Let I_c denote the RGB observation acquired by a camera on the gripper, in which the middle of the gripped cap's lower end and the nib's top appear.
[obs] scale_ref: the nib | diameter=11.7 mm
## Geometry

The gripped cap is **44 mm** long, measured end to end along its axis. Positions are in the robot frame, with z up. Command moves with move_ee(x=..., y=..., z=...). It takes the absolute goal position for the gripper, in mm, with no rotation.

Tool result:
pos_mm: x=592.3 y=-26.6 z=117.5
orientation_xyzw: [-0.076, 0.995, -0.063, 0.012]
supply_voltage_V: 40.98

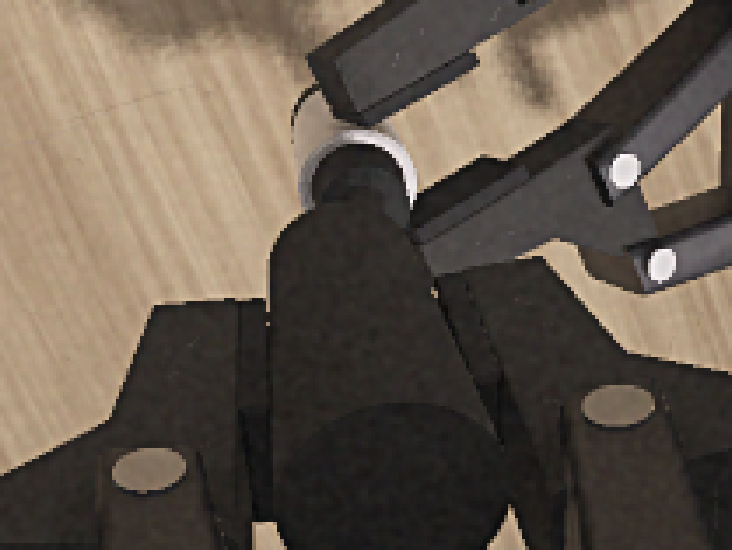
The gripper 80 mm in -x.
move_ee(x=512.3, y=-26.6, z=117.5)
